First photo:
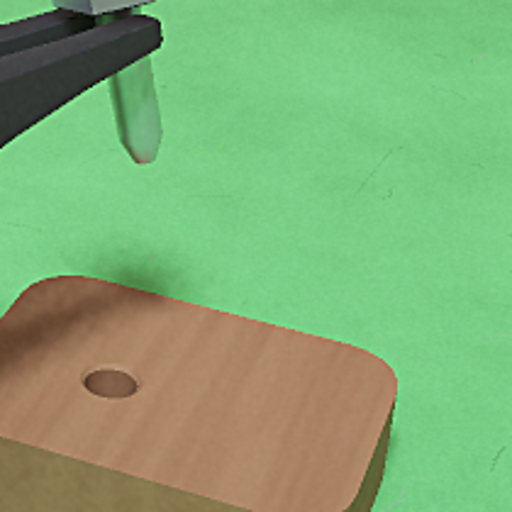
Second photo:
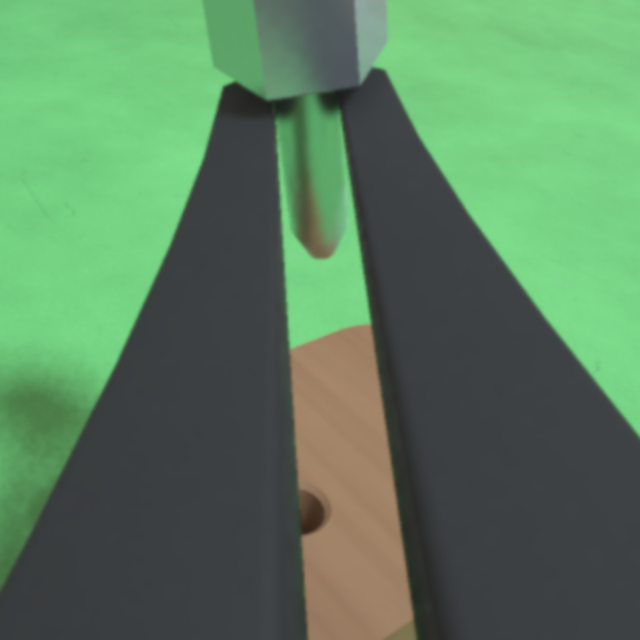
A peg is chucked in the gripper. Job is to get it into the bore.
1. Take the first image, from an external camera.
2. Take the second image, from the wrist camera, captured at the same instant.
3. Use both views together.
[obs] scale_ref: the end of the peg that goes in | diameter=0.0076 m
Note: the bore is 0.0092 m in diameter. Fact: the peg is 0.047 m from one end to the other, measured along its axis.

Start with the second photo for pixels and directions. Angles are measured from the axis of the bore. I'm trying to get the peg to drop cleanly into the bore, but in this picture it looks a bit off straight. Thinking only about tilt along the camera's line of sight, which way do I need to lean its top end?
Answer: Away from the camera
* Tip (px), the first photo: (145, 159)
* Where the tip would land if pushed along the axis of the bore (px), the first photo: (124, 375)
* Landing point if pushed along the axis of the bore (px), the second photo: (293, 492)
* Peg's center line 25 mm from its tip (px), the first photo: (119, 18)
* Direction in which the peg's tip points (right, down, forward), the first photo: [0.19, 0.93, 0.33]
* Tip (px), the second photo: (321, 250)
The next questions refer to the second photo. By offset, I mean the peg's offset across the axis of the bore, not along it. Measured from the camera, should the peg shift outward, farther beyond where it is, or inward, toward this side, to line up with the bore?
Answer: Inward
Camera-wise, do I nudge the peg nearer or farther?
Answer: nearer
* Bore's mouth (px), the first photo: (111, 380)
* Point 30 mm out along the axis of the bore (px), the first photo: (125, 228)
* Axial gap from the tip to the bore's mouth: 42.2 mm
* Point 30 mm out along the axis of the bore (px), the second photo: (314, 339)
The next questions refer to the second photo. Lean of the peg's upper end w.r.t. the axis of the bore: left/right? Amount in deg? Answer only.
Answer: Left, 10°
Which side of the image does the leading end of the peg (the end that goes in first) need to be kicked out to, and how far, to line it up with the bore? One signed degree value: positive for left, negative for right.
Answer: 10°
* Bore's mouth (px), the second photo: (294, 507)
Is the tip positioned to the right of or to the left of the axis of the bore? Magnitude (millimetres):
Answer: Left, 0.5 mm
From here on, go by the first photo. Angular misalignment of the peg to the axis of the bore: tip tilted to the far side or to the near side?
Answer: Near side
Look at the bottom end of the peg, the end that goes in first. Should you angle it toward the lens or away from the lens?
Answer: away
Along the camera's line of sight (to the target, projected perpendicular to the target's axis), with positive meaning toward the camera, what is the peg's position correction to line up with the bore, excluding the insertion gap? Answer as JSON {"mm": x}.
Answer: {"mm": 1.9}
